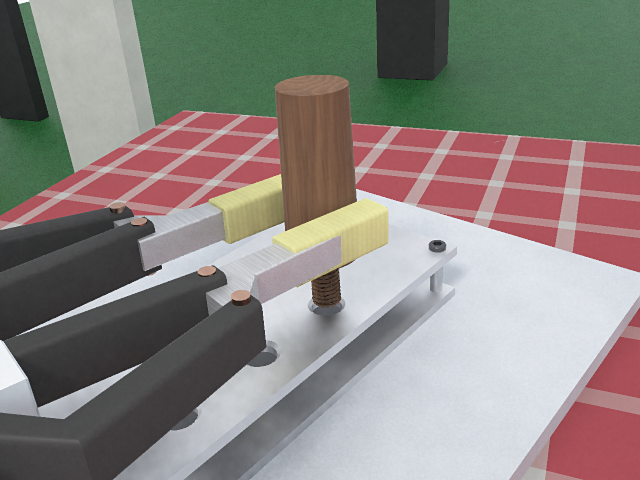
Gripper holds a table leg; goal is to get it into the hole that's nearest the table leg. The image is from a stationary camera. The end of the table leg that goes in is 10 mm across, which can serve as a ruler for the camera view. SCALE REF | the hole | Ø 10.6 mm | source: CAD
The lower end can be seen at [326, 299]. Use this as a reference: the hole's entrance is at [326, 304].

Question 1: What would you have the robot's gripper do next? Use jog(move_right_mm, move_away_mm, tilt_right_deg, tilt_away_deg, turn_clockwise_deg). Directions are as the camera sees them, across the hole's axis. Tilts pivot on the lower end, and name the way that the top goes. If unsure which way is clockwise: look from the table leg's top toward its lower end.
jog(-0.2, 0.0, 0, 0, 0)

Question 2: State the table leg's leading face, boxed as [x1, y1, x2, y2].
[312, 291, 340, 307]

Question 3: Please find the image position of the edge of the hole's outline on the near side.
[327, 313]

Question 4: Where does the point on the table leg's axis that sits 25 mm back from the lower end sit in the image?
[322, 235]

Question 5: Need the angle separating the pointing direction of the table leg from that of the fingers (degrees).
89

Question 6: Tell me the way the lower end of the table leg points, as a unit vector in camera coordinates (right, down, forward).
[0.06, 0.88, 0.48]

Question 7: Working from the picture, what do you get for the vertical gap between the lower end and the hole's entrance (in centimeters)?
0.2

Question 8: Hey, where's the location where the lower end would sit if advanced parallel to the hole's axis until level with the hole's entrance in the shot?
[327, 304]

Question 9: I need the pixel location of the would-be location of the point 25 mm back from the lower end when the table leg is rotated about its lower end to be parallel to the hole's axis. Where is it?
[322, 235]

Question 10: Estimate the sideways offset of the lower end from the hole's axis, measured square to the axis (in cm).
0.0
